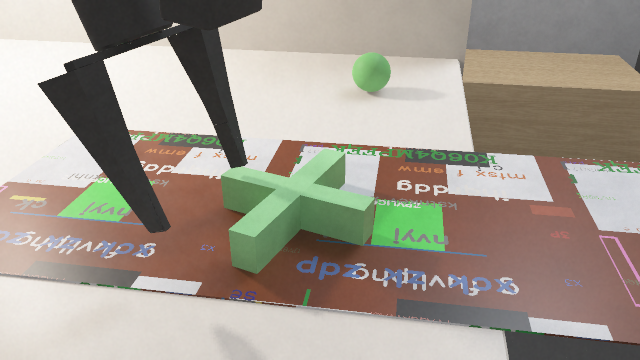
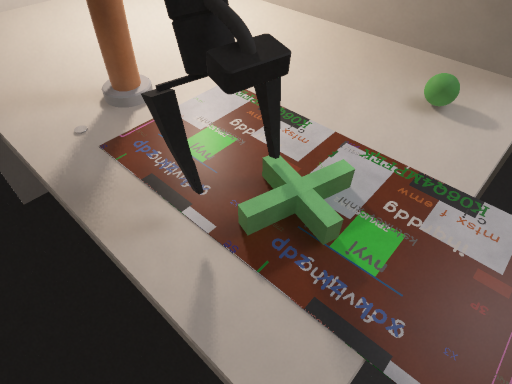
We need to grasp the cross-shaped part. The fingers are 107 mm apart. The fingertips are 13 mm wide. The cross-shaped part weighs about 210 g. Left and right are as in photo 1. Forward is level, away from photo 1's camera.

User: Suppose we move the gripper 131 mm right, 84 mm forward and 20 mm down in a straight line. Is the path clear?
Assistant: No
